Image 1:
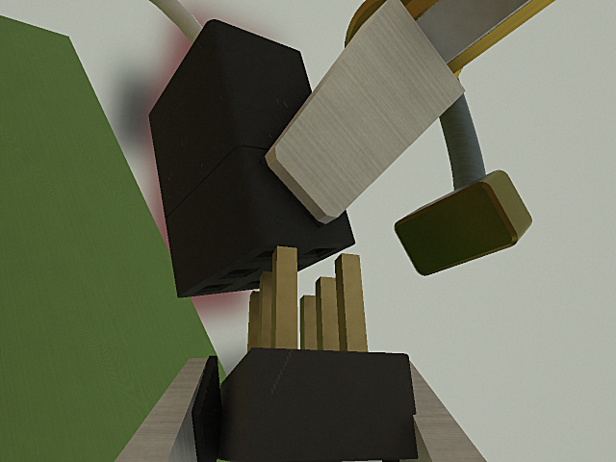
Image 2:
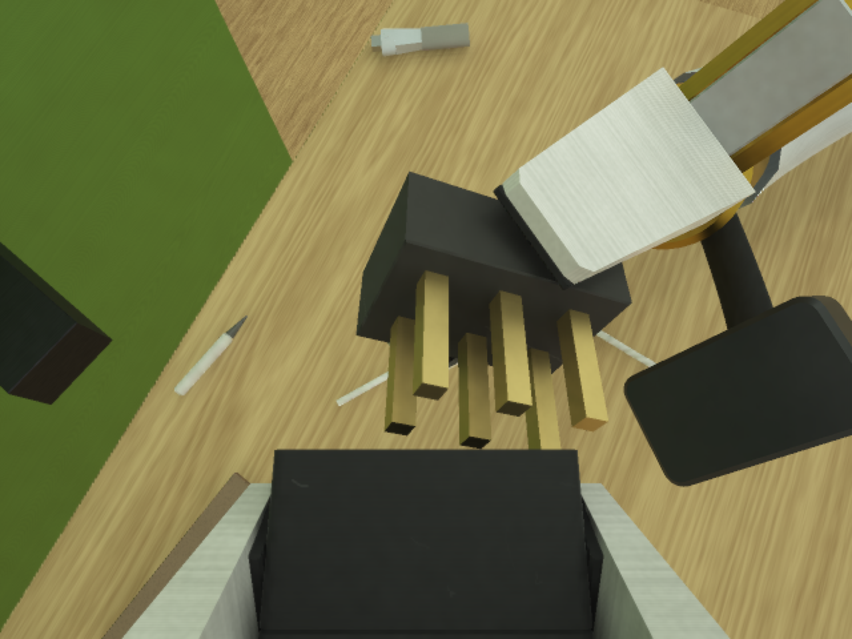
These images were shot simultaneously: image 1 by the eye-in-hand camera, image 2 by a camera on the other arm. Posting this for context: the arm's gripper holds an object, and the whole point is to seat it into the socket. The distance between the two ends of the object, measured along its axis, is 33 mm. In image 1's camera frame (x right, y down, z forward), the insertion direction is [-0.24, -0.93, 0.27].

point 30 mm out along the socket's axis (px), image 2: x=425, y=265
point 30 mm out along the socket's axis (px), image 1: x=293, y=412
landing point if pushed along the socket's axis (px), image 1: x=293, y=258
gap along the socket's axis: 0.0043 m
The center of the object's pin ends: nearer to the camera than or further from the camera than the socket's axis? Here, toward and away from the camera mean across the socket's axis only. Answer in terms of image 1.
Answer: nearer
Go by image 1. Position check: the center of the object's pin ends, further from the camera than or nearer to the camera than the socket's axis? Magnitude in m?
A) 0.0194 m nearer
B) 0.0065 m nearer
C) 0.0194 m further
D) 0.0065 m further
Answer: B
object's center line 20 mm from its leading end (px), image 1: x=299, y=378
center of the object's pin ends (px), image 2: x=493, y=426
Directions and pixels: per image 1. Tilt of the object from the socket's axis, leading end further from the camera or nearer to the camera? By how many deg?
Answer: 12° further
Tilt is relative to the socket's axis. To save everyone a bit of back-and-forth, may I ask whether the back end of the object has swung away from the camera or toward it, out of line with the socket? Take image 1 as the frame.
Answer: Toward
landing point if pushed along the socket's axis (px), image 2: x=494, y=457
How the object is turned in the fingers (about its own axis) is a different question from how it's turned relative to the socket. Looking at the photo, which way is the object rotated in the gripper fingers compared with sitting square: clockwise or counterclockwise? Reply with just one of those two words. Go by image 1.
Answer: clockwise
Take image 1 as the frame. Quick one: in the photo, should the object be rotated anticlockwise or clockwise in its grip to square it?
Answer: It should be rotated anticlockwise in its grip.
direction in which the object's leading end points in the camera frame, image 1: [-0.02, -0.89, 0.46]
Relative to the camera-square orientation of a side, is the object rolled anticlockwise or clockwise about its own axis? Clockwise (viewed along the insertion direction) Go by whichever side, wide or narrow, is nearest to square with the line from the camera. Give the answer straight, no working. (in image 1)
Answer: clockwise
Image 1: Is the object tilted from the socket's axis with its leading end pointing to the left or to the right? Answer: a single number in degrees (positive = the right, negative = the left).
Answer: 13
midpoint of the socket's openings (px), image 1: x=262, y=271
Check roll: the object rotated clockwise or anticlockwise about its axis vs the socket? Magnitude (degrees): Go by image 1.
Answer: 21° anticlockwise
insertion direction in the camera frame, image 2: [0.00, 0.95, -0.32]
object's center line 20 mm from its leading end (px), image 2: x=487, y=313
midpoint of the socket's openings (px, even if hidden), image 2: x=425, y=458
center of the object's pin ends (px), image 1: x=298, y=277
